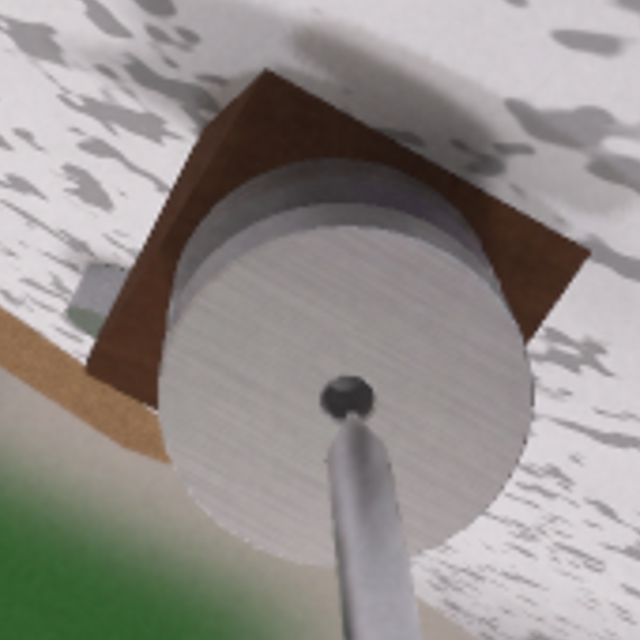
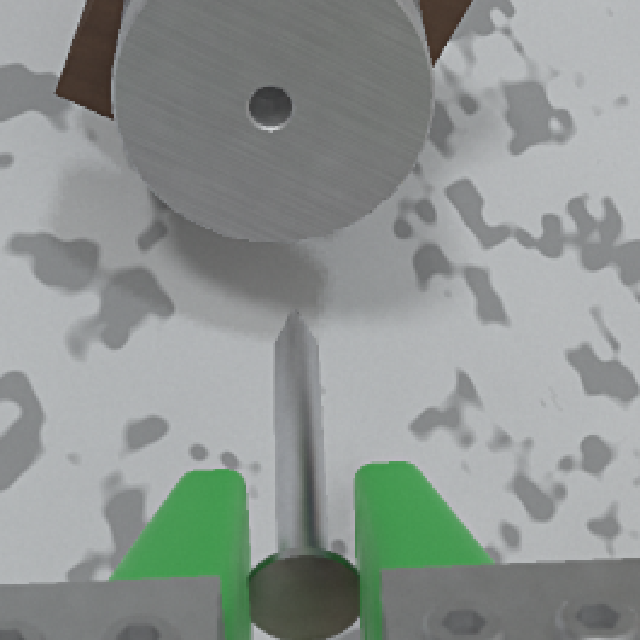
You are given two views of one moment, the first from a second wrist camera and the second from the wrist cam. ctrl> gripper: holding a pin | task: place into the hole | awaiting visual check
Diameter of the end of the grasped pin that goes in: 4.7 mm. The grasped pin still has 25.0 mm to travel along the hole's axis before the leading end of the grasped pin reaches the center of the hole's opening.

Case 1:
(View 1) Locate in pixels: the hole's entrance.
(349, 400)

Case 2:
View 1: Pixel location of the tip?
(351, 415)

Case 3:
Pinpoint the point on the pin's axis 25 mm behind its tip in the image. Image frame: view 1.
(378, 607)

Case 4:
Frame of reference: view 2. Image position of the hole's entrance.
(270, 108)

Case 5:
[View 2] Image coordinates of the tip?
(294, 311)

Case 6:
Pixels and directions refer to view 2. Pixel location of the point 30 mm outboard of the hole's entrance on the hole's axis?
(272, 244)

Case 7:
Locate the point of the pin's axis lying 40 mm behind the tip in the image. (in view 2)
(303, 568)

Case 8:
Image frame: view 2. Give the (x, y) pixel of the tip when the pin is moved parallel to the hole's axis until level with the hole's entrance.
(290, 195)

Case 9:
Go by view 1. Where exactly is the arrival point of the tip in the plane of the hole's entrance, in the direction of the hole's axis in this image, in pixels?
(334, 292)

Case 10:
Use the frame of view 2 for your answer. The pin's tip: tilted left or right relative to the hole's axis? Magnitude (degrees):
0°

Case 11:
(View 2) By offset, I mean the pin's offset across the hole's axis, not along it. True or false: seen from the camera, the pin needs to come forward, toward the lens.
True

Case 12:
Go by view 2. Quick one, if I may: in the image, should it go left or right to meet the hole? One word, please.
left

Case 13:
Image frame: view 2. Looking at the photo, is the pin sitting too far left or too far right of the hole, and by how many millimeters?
Too far right, 2.1 mm

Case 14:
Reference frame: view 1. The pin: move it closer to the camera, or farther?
Farther

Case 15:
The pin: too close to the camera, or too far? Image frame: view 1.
Too close
